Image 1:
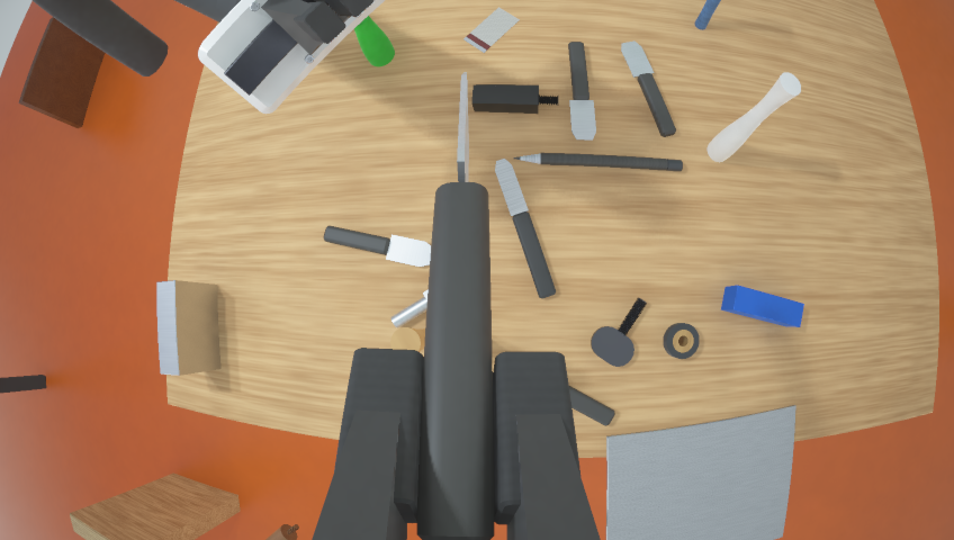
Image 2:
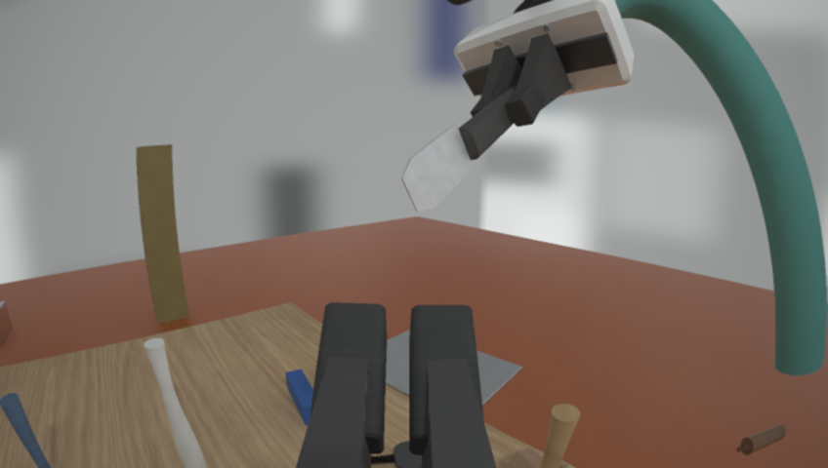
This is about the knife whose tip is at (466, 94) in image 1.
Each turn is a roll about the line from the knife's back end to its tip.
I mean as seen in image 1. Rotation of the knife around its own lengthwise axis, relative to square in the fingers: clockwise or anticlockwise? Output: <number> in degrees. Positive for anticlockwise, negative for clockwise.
3

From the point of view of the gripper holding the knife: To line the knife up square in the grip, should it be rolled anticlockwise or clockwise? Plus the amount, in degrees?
3 degrees clockwise

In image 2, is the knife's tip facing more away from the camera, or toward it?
toward

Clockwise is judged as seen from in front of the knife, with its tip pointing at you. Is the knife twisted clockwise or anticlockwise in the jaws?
clockwise
